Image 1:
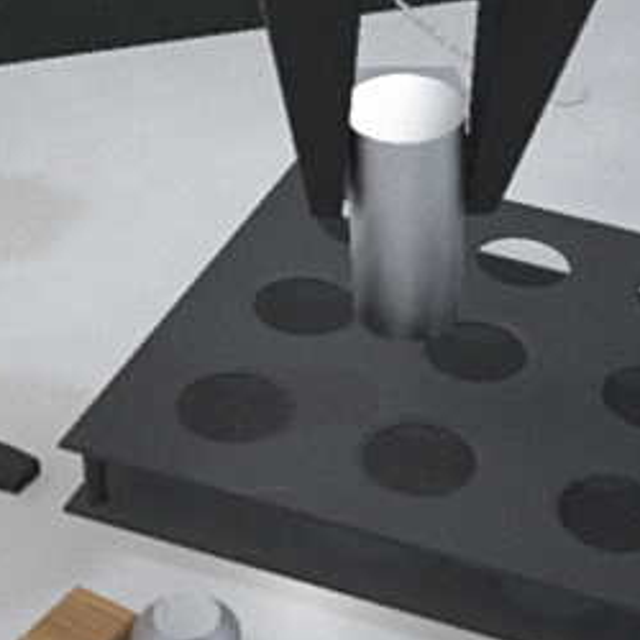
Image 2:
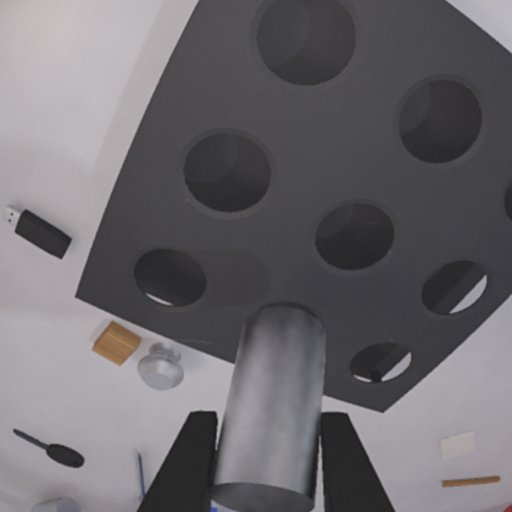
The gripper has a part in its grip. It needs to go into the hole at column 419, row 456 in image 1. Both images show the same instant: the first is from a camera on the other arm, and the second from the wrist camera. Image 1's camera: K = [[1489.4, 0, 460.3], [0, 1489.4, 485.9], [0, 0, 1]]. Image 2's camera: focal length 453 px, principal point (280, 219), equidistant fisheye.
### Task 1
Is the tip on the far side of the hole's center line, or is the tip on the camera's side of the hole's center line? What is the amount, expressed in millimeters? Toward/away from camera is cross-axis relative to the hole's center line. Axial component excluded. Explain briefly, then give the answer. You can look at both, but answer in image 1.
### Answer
Image 1: tip at (407, 306), hole at (419, 456)
Image 2: tip at (284, 335), hole at (284, 329)
Let g be the gap along the axis, d the offset away from image 1's camera, and s the offset to the right in image 1
s ≈ -6.2 mm
In image 1 it looks 32.9 mm out along the axis: 0.77 g + 0.64 d + 0.01 s = 32.9
In image 2 it looks 1.8 mm out along the axis: 0.71 g - 0.68 d + 0.19 s = 1.8
Solving: g = 24.9 mm, d = 21.6 mm
Answer: far side, 21.6 mm
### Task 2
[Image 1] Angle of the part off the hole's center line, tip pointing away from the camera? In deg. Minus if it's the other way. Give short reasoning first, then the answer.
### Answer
If it were straight, the part would be seen about 56° from end-on
It's seen about 50° from end-on
Its rear end leans 56 - 50 = 6° towards the camera, so its tip points away from the camera
Answer: 6
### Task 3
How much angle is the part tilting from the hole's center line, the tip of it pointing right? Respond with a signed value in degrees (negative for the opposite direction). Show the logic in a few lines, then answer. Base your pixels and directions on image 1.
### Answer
Tip at (407, 306)
50 mm back along its center line: (405, 110)
If it were straight, that would be at (428, 99)
The difference has a component of 21.2 px left
At about 5.02 px/mm, that's 21.2 / 5.02 = 4.2 mm
Its rear end leans asin(4.2 / 50) = 5° that way, so its tip points right
Answer: 5
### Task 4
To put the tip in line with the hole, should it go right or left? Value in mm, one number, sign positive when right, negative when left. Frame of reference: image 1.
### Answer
6.2
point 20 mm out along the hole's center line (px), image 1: (428, 384)
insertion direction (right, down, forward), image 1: [-0.11, 0.75, 0.65]
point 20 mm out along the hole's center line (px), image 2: (284, 371)
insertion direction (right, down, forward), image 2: [0.00, -0.52, 0.85]
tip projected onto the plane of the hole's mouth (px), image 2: (283, 281)
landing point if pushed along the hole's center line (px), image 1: (399, 394)
